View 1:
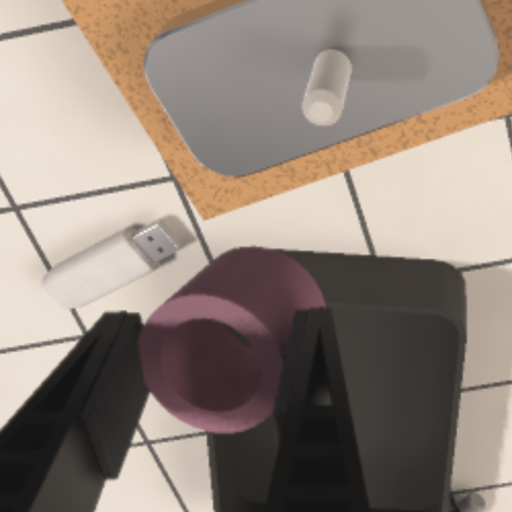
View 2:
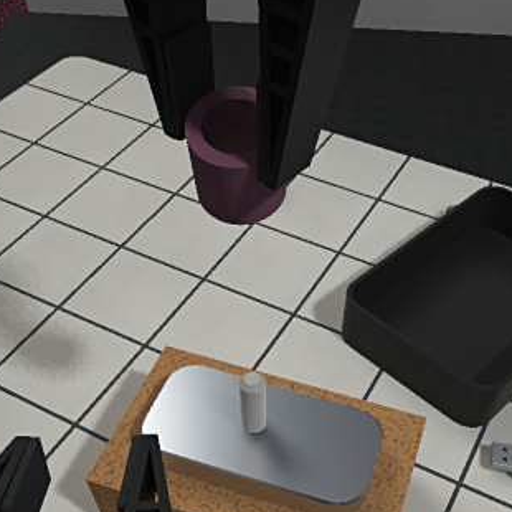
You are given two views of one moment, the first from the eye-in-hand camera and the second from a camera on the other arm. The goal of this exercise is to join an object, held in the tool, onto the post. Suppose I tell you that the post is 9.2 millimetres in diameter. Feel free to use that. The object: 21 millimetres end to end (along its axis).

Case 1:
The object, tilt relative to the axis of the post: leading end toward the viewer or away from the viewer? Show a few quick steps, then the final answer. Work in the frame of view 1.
Leading end at (261, 309)
20 mm back along its center line: (212, 363)
If it were straight, that would be at (239, 391)
The difference has a component of 16.6 px toward the viewer
At about 5.06 px/mm, that's 16.6 / 5.06 = 3.3 mm
Its tail end leans asin(3.3 / 20) = 9° that way, so its leading end points away from the viewer
=> Away
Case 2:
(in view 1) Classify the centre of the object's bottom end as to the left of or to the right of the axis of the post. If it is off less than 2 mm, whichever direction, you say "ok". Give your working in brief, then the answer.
Leading end at (261, 309), post at (321, 111)
Gap along the axis ≈ 77.7 mm
Pushed straight on, it lands at (317, 105)
Its miss has a component of 5.0 px to the left
Scale that way ≈ 4.43 px/mm
Offset = 5.0 / 4.43 = 1.1 mm
=> ok
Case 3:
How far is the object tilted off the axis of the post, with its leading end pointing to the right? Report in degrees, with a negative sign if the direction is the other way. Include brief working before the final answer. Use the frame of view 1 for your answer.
Leading end at (261, 309)
20 mm back along its center line: (212, 363)
If it were straight, that would be at (239, 391)
The difference has a component of 32.5 px to the left
At about 6.99 px/mm, that's 32.5 / 6.99 = 4.6 mm
Its tail end leans asin(4.6 / 20) = 13° that way, so its leading end points to the right
=> 13
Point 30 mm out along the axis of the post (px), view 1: (304, 175)
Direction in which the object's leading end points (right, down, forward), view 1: [0.13, -0.37, 0.92]
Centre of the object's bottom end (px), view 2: (241, 187)
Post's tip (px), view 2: (252, 379)
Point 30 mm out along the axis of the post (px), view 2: (249, 317)
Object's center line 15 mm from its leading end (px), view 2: (237, 144)
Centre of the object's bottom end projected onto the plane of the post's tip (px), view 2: (250, 383)
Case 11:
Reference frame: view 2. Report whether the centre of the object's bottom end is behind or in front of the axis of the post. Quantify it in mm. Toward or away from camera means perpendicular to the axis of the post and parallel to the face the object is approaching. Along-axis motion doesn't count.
1.7 mm in front
